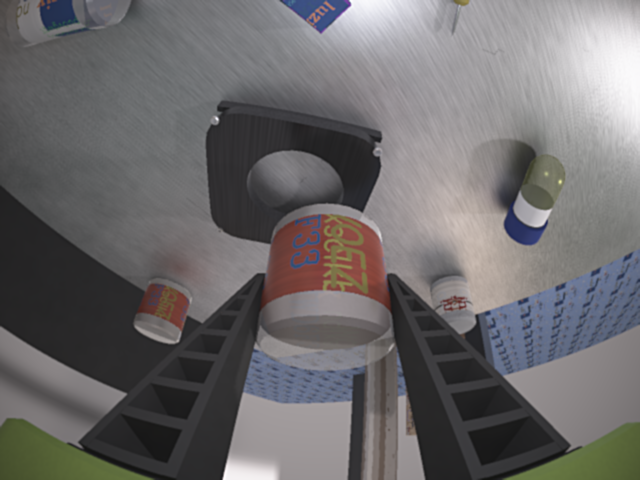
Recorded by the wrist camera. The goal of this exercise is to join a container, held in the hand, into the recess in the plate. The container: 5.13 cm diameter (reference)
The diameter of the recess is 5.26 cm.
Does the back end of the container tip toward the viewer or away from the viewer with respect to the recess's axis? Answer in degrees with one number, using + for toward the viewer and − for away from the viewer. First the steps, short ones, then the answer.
If it were straight, the container would be seen about 51° from end-on
It's seen about 48° from end-on
Its back end leans 51 - 48 = 3° toward the viewer, so its leading end points away from the viewer
So: 3

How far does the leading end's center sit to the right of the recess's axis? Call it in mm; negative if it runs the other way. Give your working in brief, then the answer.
Leading end at (326, 242), recess at (294, 191)
Gap along the axis ≈ 31.1 mm
Pushed straight in, it lands at (330, 198)
Its miss has a component of 36.3 px to the right
Scale that way ≈ 1.86 px/mm
Offset = 36.3 / 1.86 = 19.5 mm
So: 19.5

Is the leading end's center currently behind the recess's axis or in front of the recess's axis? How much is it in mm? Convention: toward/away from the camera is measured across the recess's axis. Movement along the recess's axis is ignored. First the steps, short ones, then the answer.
Leading end at (326, 242), recess at (294, 191)
Gap along the axis ≈ 31.1 mm
Pushed straight in, it lands at (330, 198)
Its miss has a component of 1.4 px away from the viewer
Scale that way ≈ 1.38 px/mm
Offset = 1.4 / 1.38 = 1.0 mm
So: Behind, 1.0 mm

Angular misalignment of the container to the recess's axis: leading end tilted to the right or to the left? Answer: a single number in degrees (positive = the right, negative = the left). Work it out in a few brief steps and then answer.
Leading end at (326, 242)
50 mm back along its center line: (325, 342)
If it were straight, that would be at (318, 344)
The difference has a component of 5.9 px to the right
At about 2.66 px/mm, that's 5.9 / 2.66 = 2.2 mm
Its back end leans asin(2.2 / 50) = 3° that way, so its leading end points to the left
So: -3

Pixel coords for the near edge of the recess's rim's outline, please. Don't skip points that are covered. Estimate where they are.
(298, 151)

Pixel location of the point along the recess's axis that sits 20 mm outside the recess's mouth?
(288, 218)

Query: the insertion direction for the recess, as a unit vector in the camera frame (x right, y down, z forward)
[0.08, -0.76, 0.64]

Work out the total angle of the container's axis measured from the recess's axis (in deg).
4 degrees
